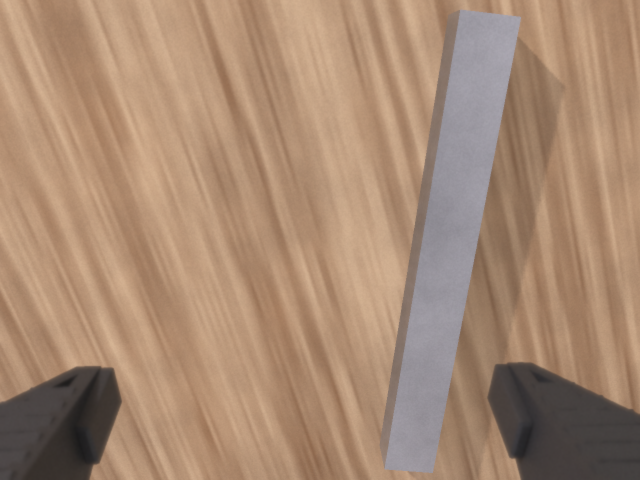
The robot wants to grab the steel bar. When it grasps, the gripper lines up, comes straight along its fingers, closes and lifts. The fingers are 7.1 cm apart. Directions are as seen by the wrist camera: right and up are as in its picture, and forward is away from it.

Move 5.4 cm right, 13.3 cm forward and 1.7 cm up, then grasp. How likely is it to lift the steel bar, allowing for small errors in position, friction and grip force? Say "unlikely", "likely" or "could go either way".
likely
